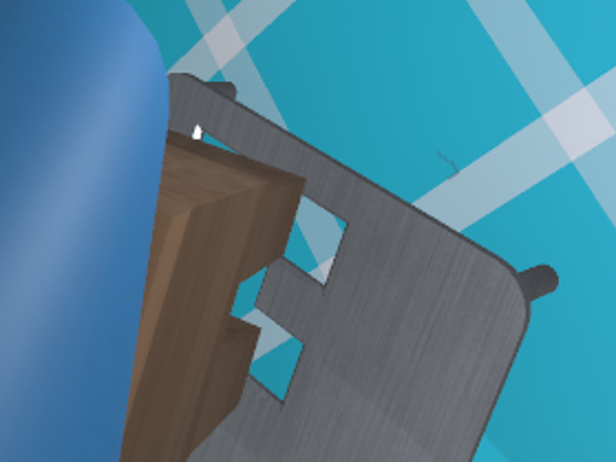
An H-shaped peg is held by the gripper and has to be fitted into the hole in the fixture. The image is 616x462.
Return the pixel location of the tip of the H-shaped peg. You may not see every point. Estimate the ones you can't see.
(170, 248)
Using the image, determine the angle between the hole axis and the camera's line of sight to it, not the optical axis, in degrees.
42
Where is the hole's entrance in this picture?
(236, 262)
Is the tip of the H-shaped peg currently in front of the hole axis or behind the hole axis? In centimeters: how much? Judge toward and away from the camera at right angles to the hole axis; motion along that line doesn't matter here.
1.1 cm in front
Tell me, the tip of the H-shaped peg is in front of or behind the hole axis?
in front
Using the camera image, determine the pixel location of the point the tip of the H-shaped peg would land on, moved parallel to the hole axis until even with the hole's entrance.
(271, 227)
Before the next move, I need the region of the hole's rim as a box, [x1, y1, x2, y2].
[152, 130, 335, 406]
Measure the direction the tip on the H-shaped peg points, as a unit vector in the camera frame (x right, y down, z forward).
[0.32, 0.06, 0.95]
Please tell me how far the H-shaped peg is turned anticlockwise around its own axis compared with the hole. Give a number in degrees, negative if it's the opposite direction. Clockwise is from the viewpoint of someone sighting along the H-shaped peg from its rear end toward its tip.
6
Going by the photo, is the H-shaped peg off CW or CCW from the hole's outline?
It's off 6° CCW.
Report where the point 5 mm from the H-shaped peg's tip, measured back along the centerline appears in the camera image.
(159, 252)
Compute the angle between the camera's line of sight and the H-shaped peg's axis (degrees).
23
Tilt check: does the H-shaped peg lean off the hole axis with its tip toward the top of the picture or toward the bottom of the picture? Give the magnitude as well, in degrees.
5° up
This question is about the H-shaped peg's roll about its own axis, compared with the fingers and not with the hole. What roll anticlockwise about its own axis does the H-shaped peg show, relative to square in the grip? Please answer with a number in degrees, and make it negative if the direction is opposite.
0
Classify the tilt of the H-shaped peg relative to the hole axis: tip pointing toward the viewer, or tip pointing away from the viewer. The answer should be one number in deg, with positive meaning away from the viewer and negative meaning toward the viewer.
23
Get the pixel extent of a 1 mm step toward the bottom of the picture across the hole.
5.1
